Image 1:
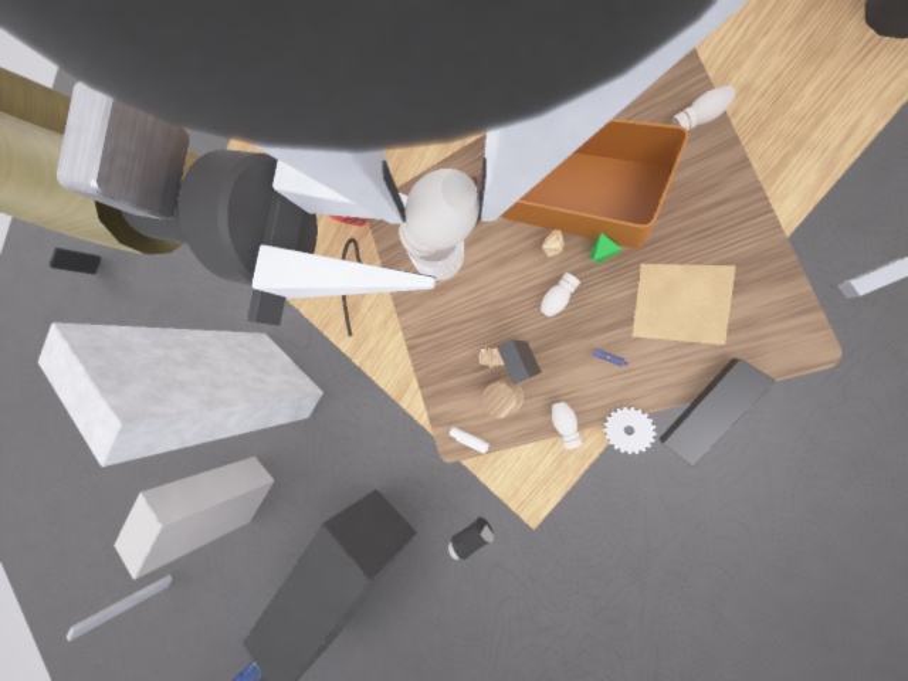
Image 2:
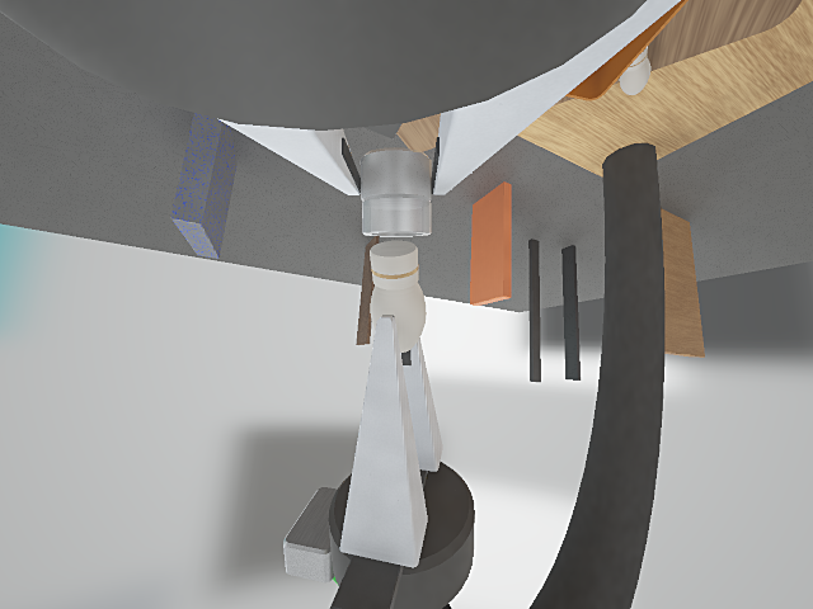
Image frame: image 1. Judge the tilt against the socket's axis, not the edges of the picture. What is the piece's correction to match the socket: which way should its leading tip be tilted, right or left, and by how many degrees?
Right, 19.8 degrees
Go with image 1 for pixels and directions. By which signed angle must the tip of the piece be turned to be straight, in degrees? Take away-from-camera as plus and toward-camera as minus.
-9.3°
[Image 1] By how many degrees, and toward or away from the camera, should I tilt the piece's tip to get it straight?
9.3 degrees, toward the camera.
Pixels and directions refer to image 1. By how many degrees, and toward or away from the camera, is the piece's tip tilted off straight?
9.3 degrees, away from the camera.
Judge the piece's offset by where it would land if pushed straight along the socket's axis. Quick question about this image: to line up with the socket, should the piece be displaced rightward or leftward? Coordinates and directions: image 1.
It should be displaced rightward.
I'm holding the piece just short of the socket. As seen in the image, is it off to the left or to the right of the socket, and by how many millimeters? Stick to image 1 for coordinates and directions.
To the left, 6 mm
